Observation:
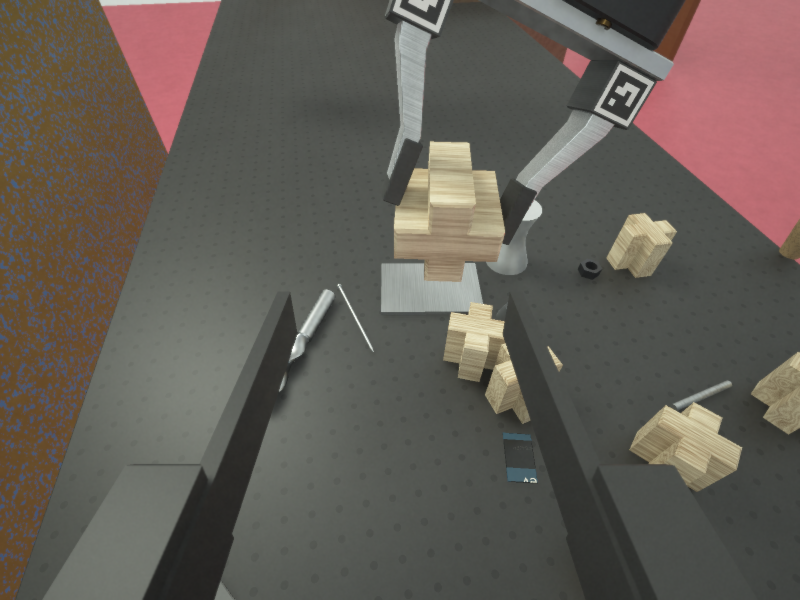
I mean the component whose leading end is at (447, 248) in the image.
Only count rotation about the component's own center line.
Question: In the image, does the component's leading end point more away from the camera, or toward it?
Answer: toward
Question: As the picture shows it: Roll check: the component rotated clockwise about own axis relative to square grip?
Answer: no
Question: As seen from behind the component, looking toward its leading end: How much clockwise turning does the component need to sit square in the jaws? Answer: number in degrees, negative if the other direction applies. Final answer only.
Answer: -22
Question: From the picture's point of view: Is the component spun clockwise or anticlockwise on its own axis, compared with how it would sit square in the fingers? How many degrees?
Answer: 22° anticlockwise
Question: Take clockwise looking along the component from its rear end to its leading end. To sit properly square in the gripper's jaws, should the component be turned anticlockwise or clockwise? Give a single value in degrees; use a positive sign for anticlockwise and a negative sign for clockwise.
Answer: 22
